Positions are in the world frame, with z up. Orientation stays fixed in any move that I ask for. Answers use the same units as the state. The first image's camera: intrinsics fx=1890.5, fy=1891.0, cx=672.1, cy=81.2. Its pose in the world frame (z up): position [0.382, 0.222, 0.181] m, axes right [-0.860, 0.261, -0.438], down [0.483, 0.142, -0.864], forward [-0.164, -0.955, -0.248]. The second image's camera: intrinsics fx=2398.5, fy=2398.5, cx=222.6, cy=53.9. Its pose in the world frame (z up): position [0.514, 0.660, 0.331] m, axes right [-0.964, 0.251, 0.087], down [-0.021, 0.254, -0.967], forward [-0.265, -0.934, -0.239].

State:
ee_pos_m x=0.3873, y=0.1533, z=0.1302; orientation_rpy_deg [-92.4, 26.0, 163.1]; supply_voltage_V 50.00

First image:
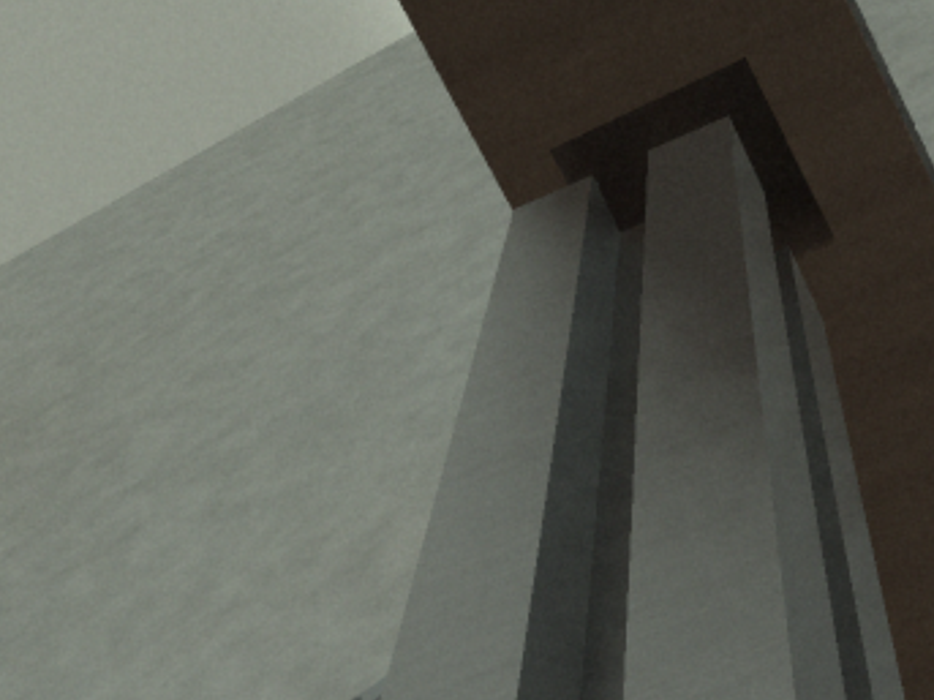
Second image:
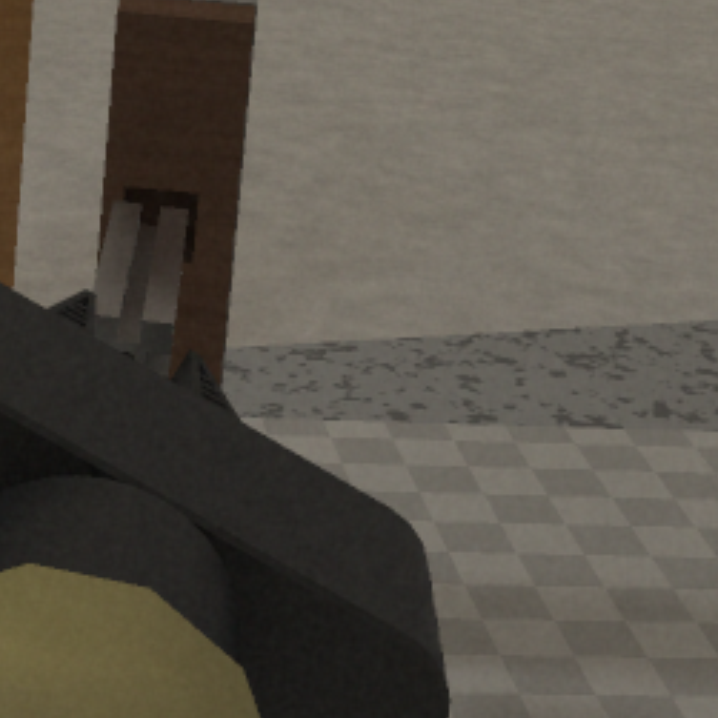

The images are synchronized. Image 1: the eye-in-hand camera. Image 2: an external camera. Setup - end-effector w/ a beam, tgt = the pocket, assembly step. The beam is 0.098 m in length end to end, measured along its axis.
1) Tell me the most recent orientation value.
[-92.4, 26.0, 163.1]
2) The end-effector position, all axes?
x=0.3873, y=0.1533, z=0.1302
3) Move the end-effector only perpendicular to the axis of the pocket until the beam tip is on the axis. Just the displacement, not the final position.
x=-0.0022, y=0.0006, z=-0.0012
